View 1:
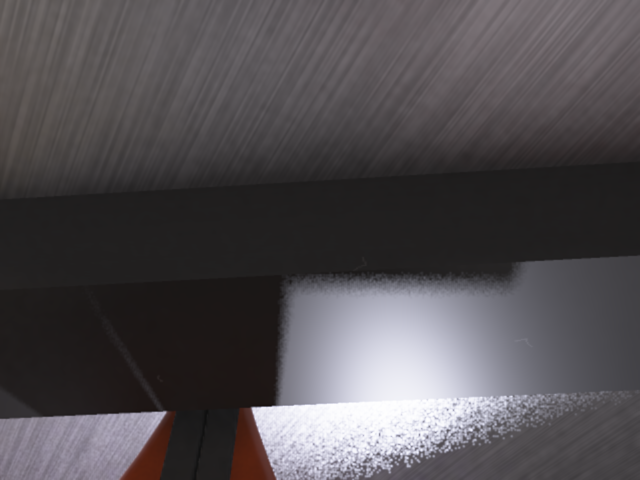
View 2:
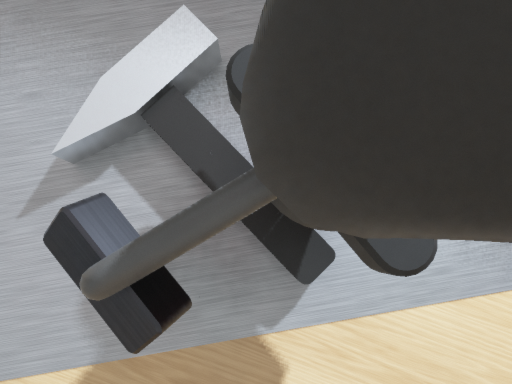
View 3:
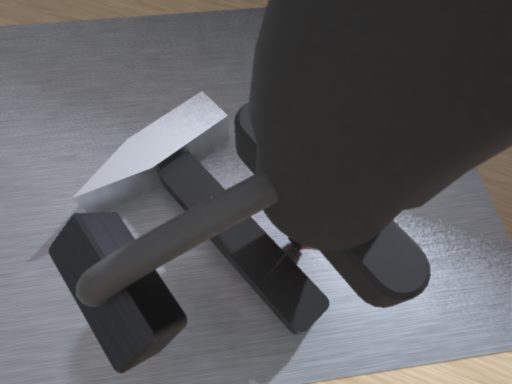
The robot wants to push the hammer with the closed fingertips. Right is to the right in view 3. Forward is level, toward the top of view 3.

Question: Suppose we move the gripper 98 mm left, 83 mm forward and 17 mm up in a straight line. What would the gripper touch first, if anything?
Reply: The hammer
